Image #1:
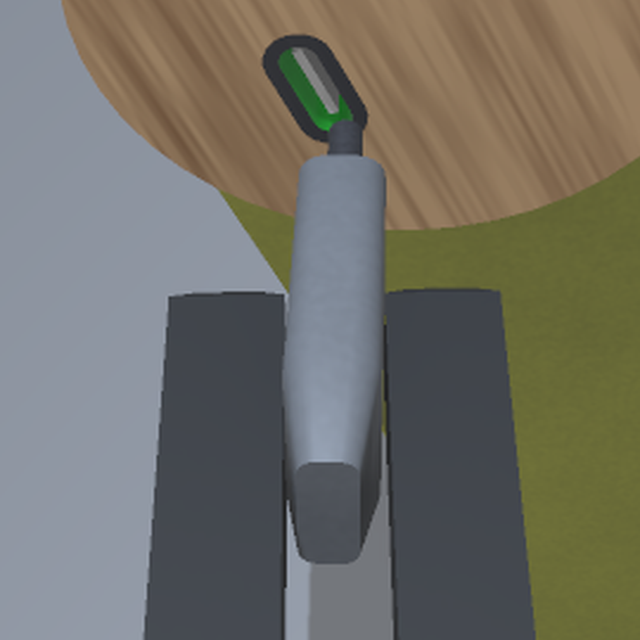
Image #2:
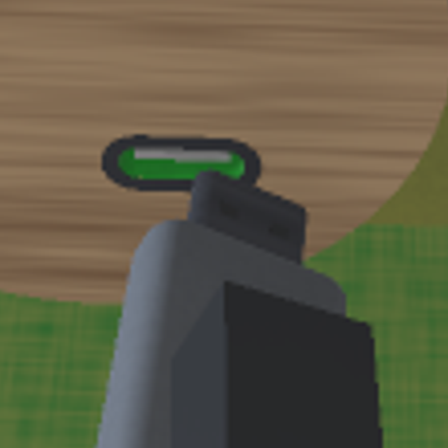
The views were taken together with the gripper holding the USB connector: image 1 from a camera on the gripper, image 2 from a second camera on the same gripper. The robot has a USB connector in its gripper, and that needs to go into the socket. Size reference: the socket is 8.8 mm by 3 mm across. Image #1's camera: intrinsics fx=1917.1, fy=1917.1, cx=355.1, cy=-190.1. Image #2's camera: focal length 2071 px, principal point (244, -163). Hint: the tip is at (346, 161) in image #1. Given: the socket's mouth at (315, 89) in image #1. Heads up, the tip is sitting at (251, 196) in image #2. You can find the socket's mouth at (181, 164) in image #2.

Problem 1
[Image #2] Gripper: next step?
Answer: Tilt the USB connector's tail end 4° right, pivoting on its tip. Roll it 24° counterclockwise, as seen from its tail end. Shift the USB connector 4.9 mm left. Then push it straight in.
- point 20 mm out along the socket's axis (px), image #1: (309, 294)
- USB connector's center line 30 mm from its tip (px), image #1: (329, 488)
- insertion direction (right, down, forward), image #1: [0.00, -0.55, 0.84]
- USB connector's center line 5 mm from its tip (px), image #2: (243, 251)
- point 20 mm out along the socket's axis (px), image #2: (160, 398)
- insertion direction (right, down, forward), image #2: [0.04, -0.59, 0.81]
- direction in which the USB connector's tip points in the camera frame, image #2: [0.10, -0.59, 0.80]
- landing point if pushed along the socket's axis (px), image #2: (252, 164)
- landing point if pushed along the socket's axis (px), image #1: (346, 133)

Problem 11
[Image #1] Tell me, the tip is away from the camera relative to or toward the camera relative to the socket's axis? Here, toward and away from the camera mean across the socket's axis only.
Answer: away

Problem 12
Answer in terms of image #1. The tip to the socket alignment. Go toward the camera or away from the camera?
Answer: toward

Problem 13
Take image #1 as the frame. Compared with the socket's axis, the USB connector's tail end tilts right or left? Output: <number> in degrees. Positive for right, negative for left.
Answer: -1

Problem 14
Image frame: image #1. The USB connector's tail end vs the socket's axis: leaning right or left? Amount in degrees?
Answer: left, 1°
